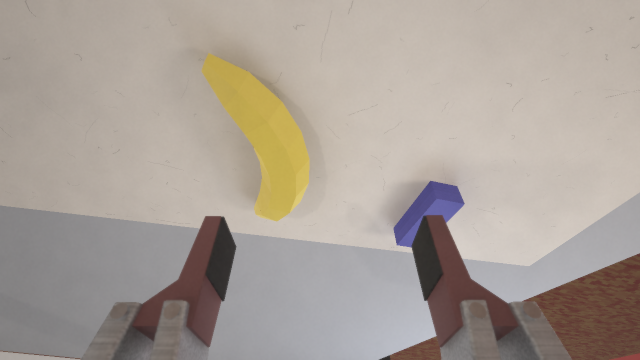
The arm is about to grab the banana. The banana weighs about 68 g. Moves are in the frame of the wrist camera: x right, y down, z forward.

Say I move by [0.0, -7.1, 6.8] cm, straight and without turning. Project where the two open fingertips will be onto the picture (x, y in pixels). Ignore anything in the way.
[263, 99] and [381, 98]

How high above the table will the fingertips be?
-1.0 cm

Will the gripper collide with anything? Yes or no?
Yes

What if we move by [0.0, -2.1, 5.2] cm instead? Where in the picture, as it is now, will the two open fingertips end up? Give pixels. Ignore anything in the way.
[257, 179] and [387, 179]

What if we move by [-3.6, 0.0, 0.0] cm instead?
[141, 232] and [327, 231]

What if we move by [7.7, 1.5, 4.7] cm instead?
[394, 244] and [528, 243]

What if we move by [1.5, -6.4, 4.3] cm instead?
[282, 101] and [419, 99]

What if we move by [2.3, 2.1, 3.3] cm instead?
[295, 262] and [441, 261]

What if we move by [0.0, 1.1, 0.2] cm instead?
[232, 257] and [415, 257]

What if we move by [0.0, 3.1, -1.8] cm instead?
[214, 334] and [434, 334]
